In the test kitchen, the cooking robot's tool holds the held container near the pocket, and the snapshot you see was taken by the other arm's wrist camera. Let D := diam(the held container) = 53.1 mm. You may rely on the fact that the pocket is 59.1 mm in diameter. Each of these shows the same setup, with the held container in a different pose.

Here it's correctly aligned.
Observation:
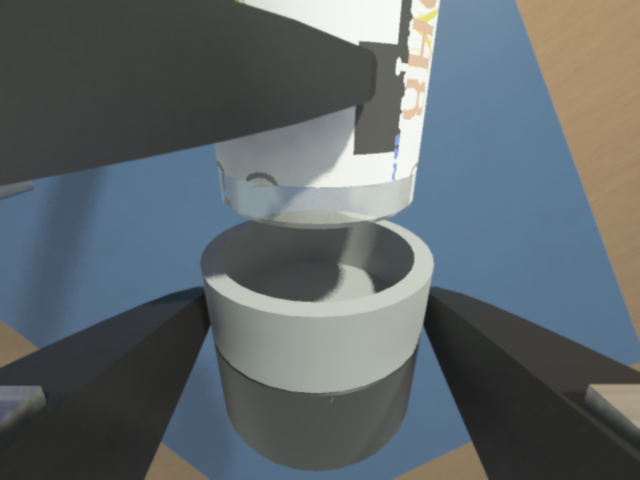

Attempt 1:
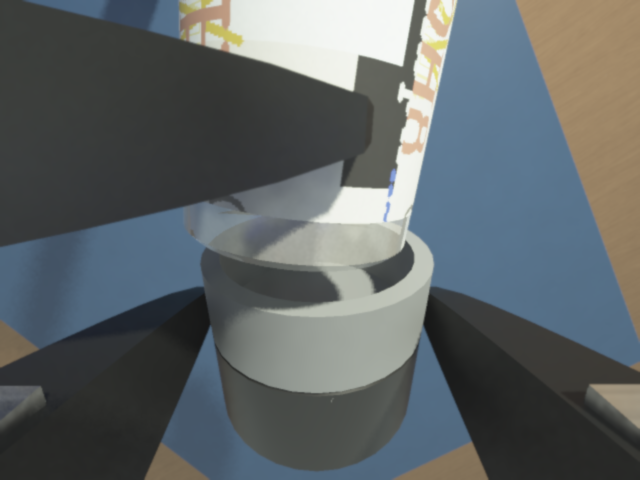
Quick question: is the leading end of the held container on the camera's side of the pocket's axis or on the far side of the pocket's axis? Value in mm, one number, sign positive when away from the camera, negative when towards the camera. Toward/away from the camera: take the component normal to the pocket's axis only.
-14

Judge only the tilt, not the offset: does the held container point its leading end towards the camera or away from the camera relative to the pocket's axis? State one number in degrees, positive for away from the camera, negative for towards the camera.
-6
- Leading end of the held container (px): (296, 231)
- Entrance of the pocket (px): (317, 246)
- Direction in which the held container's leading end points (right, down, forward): [-0.12, 0.94, 0.31]

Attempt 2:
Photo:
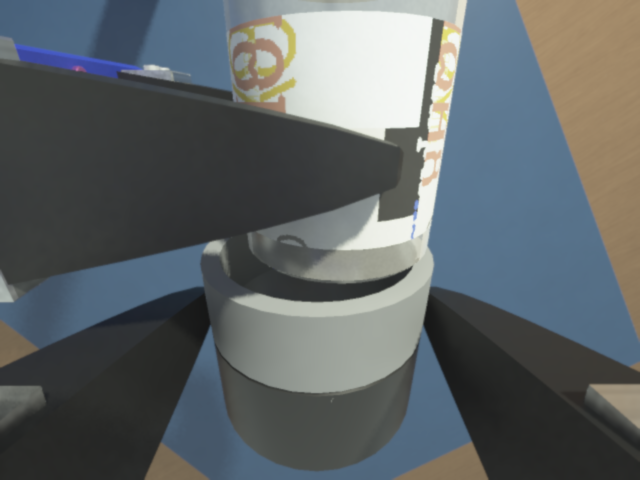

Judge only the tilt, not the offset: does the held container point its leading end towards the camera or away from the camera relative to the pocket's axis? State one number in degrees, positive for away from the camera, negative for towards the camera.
0
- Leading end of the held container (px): (336, 240)
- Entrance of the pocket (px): (317, 246)
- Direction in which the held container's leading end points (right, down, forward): [0.00, 0.91, 0.41]

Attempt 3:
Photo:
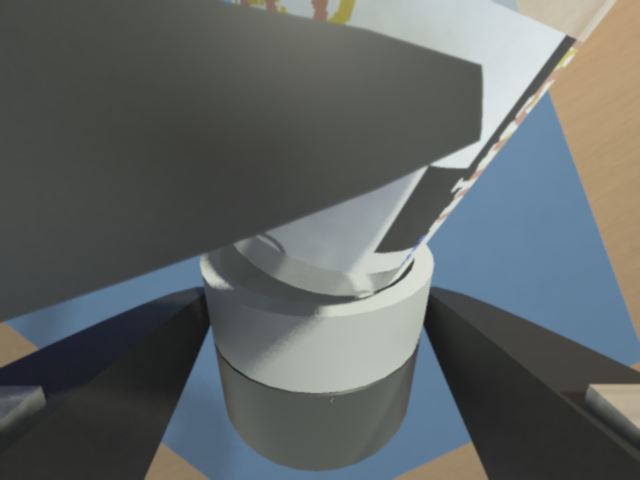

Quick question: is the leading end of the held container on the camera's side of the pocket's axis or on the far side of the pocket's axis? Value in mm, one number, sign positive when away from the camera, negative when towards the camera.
-8

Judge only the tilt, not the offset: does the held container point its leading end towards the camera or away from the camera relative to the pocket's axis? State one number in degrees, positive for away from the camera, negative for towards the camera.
21
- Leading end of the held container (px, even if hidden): (318, 216)
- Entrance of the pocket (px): (317, 246)
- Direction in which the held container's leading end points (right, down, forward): [-0.29, 0.68, 0.68]

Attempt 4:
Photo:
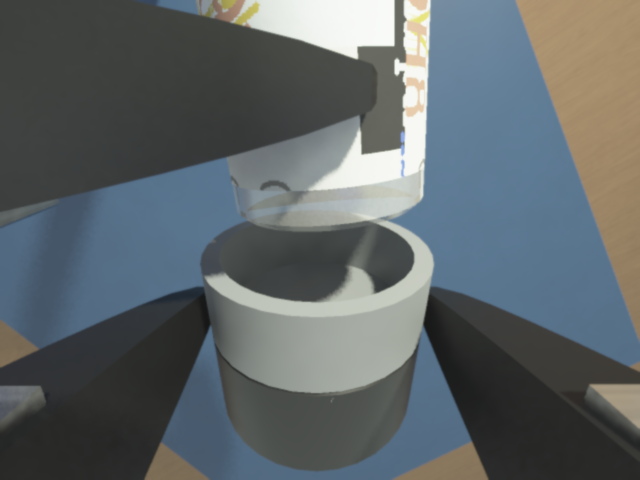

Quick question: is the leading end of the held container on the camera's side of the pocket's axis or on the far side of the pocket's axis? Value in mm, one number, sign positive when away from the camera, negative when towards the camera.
1

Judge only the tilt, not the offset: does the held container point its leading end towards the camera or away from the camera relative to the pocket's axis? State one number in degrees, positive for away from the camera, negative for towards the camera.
-3
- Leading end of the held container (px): (328, 202)
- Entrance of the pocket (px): (317, 246)
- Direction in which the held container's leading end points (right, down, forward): [0.09, 0.93, 0.37]

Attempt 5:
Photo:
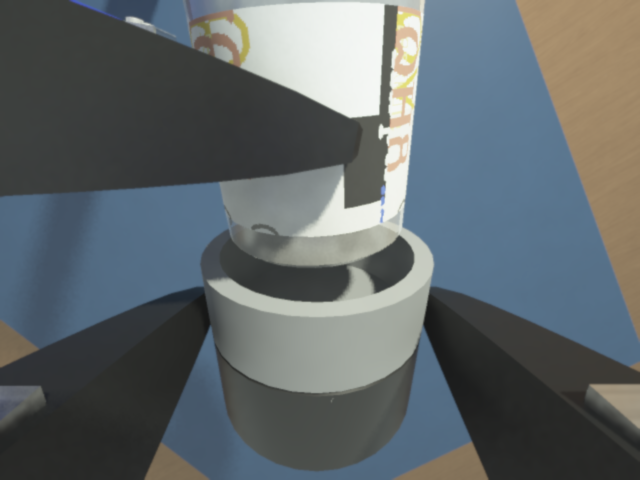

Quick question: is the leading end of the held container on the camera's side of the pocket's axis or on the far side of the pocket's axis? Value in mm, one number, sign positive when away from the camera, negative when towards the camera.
5

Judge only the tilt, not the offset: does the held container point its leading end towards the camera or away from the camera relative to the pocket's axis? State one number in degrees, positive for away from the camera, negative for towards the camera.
4
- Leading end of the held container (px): (316, 224)
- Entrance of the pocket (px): (317, 246)
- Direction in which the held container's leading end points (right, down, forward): [0.04, 0.88, 0.48]

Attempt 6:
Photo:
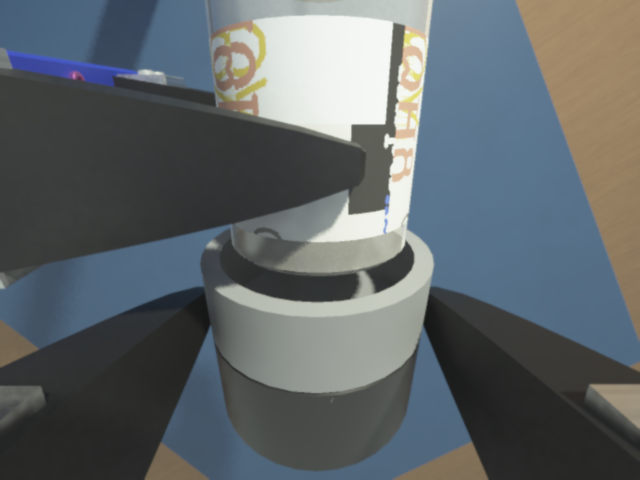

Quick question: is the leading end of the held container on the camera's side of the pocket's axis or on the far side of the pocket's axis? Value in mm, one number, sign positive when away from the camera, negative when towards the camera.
2

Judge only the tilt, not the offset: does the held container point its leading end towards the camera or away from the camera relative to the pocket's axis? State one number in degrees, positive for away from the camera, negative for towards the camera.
-3
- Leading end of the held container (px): (318, 239)
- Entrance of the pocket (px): (317, 246)
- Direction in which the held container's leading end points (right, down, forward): [0.00, 0.93, 0.37]

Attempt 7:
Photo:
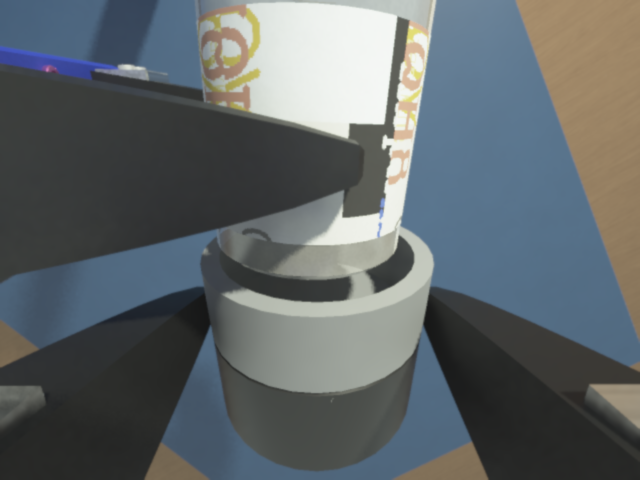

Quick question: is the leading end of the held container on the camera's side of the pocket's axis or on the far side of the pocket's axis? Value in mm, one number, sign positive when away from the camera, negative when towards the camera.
0

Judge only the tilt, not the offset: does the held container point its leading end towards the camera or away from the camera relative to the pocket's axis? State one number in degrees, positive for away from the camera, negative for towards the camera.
-1
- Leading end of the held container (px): (308, 238)
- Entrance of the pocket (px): (317, 246)
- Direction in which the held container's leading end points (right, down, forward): [-0.05, 0.92, 0.40]
